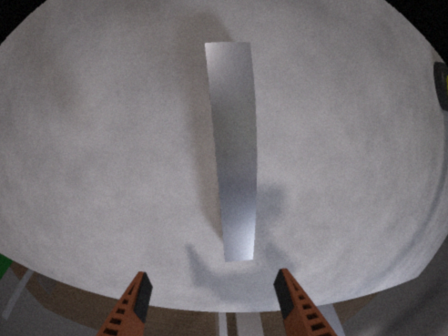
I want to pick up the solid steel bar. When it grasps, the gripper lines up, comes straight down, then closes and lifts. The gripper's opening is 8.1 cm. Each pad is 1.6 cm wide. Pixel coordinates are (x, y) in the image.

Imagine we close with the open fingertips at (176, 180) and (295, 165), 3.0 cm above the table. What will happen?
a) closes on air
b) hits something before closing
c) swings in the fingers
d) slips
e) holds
a
